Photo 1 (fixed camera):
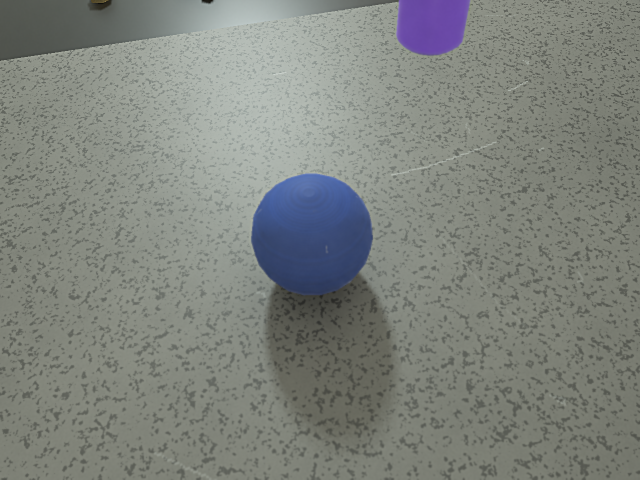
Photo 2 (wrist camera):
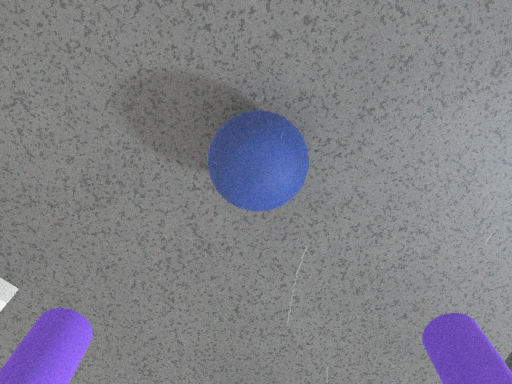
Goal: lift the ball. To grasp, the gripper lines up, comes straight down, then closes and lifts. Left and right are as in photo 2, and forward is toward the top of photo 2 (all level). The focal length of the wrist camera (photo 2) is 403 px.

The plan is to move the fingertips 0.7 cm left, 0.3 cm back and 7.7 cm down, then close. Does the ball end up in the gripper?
No.
